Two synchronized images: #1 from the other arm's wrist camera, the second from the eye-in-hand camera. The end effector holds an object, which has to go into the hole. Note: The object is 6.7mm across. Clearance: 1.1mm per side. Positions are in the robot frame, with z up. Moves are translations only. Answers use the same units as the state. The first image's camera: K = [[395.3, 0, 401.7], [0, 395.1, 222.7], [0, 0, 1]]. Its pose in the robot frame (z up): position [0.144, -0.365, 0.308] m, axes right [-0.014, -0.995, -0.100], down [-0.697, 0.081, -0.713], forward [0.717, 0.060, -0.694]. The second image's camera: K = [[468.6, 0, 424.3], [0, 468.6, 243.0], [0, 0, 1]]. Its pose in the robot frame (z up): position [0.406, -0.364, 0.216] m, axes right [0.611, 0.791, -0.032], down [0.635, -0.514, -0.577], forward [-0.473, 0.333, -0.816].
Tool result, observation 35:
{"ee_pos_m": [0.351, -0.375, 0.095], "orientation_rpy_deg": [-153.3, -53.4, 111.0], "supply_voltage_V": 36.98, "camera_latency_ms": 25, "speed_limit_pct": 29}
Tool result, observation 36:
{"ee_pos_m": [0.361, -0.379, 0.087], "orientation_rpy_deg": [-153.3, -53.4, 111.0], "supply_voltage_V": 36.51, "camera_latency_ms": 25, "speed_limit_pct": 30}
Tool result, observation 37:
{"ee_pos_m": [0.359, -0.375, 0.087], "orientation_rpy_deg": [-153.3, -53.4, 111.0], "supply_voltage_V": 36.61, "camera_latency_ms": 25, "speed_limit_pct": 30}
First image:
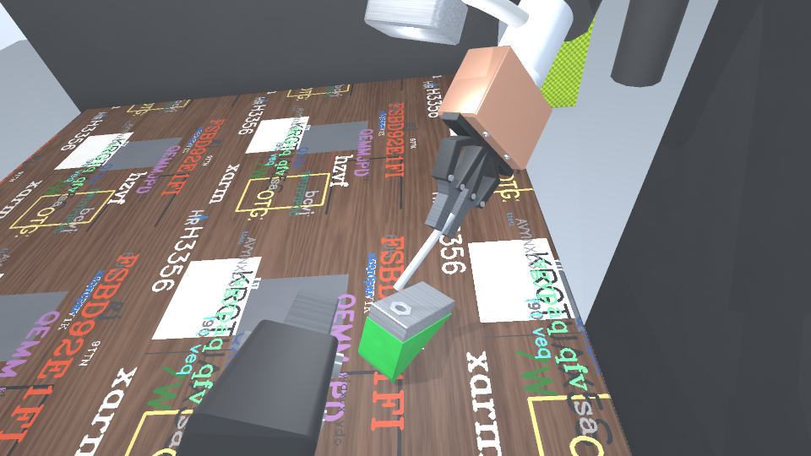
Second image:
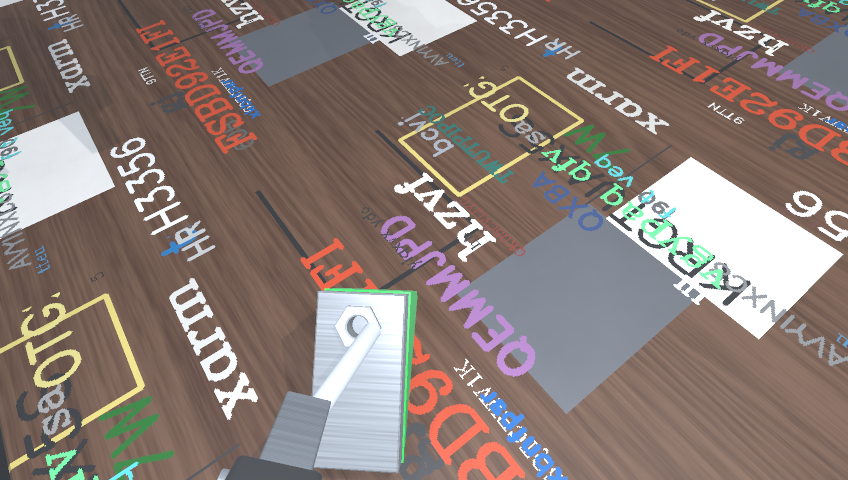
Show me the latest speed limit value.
30%
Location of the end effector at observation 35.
[0.351, -0.375, 0.095]
